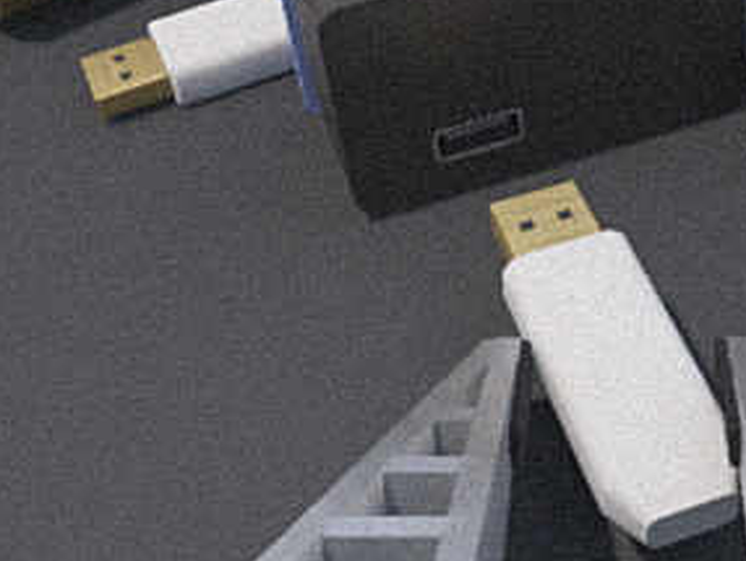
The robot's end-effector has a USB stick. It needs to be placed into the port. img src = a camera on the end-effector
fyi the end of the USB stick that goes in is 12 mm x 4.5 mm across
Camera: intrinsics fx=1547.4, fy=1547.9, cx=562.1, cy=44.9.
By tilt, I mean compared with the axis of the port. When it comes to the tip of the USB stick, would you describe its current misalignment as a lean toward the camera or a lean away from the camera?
Toward
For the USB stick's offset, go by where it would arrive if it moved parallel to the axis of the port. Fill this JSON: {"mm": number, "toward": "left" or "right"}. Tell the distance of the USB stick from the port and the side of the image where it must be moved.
{"mm": 2.5, "toward": "left"}
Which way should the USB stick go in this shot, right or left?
It should go left.
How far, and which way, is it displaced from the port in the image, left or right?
2.5 mm right
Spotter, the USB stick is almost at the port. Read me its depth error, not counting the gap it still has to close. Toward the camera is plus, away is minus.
+2.8 mm
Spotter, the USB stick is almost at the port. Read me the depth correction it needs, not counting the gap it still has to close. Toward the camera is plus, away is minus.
-2.8 mm
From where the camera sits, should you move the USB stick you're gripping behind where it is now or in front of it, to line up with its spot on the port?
Behind
